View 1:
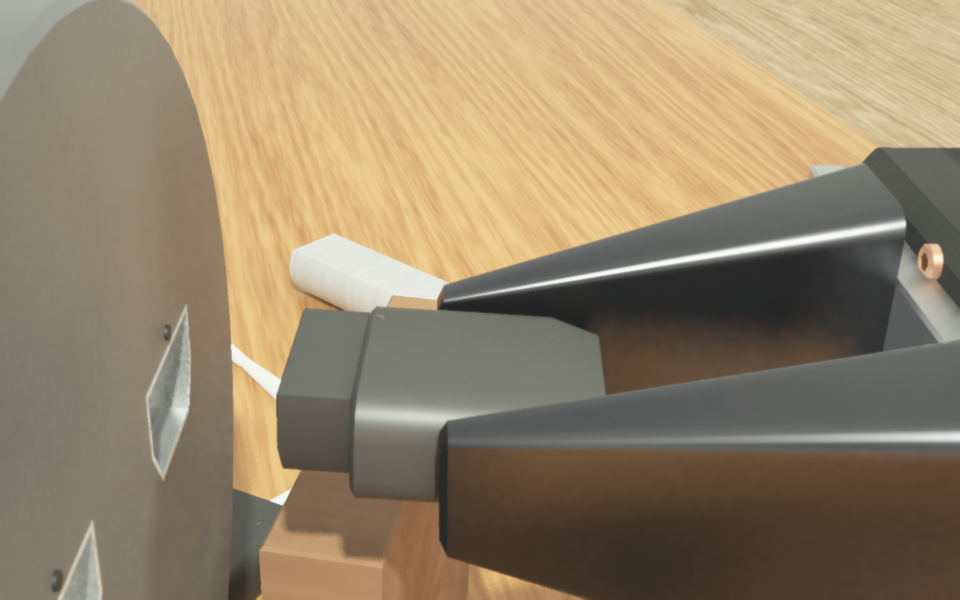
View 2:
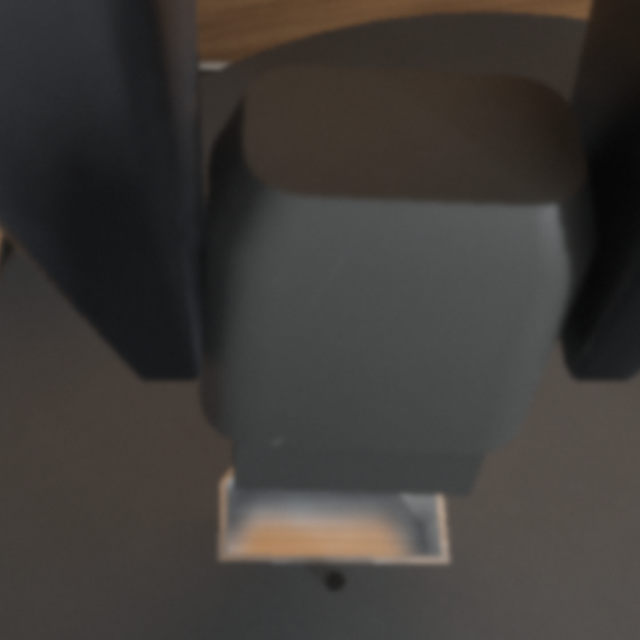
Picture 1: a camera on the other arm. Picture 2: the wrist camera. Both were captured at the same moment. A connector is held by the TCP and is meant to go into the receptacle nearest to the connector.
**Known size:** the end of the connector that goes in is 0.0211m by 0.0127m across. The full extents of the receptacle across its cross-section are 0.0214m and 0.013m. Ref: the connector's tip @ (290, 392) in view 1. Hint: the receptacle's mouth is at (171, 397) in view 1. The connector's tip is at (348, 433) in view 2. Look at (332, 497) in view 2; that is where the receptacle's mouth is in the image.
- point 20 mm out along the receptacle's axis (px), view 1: (331, 401)
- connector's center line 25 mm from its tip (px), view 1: (490, 405)
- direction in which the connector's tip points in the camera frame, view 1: [-1.00, -0.07, -0.01]
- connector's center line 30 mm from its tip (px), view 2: (395, 214)
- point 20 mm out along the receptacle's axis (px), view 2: (348, 390)
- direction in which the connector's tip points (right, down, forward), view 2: [-0.06, 0.61, 0.79]
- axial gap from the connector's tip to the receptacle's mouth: 15 mm
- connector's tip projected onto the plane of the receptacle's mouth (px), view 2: (335, 509)
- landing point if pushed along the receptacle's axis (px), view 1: (170, 389)
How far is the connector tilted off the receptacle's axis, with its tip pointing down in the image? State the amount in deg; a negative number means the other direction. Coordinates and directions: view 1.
-2
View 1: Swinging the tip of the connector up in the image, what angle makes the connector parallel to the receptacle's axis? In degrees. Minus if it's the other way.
-2
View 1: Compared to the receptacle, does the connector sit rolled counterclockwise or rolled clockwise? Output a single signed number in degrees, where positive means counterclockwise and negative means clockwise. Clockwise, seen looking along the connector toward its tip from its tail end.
0
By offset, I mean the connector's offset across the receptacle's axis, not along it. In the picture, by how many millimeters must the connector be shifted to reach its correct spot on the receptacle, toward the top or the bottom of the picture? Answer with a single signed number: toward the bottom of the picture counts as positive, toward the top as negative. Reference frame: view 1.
+1 mm
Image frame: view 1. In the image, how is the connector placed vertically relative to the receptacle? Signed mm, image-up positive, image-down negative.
+1 mm
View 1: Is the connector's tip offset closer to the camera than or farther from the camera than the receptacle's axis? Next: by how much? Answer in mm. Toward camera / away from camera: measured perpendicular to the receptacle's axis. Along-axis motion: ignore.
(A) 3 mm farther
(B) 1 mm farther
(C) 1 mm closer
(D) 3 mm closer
C
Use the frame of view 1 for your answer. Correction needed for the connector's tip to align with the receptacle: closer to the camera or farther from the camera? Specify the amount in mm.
farther, 1 mm
